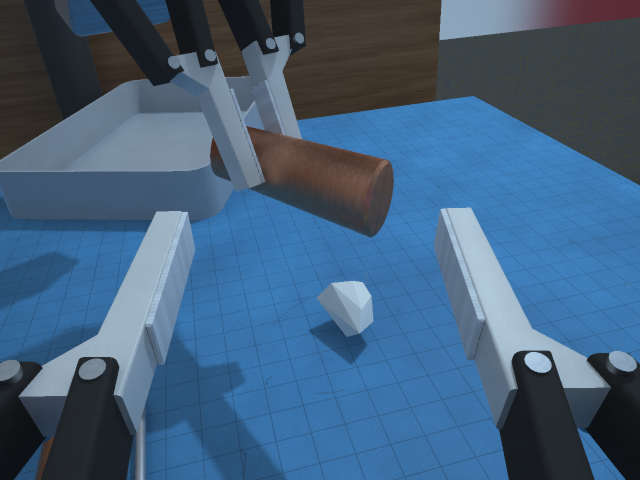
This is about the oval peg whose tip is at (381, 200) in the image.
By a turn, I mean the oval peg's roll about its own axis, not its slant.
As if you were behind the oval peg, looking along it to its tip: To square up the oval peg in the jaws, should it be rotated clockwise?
Yes
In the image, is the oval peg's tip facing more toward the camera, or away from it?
Toward
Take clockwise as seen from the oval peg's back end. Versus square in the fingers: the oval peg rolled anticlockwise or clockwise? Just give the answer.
Anticlockwise
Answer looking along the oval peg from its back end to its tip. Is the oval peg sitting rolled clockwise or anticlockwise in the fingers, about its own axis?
Anticlockwise
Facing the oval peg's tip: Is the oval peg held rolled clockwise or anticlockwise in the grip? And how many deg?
Clockwise, 21°
